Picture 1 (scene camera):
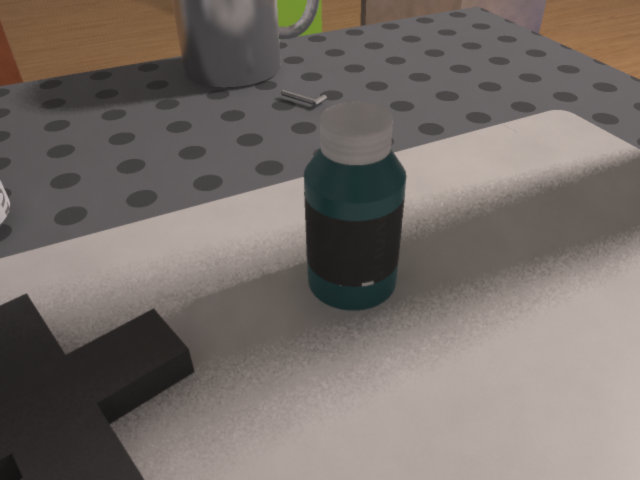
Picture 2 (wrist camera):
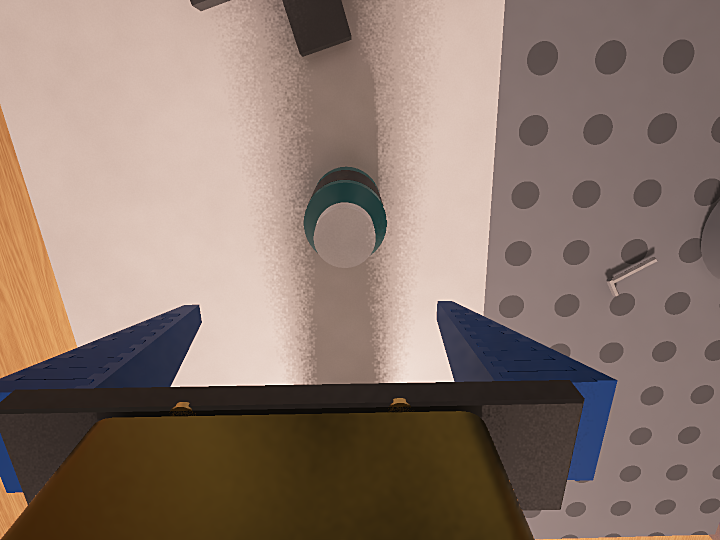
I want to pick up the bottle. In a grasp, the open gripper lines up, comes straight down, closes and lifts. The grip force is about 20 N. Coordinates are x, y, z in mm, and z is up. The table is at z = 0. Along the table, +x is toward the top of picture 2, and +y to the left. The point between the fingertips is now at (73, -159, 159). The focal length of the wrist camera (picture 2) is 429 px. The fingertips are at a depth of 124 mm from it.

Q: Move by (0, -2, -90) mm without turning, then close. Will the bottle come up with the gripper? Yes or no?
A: Yes

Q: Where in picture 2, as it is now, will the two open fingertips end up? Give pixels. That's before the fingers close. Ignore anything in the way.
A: (265, 230) and (406, 228)

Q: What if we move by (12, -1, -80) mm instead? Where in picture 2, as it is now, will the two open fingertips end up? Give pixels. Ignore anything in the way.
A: (256, 210) and (406, 208)

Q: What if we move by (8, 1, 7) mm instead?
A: (184, 297) and (440, 294)

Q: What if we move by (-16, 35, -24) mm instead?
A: (128, 324) and (322, 321)

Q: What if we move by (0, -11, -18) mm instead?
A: (253, 288) and (461, 285)

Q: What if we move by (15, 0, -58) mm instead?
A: (243, 214) and (412, 212)

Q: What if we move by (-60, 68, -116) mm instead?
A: (162, 318) and (279, 316)

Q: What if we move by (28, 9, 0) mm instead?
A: (152, 219) and (410, 216)

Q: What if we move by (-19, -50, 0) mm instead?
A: (372, 368) and (593, 365)
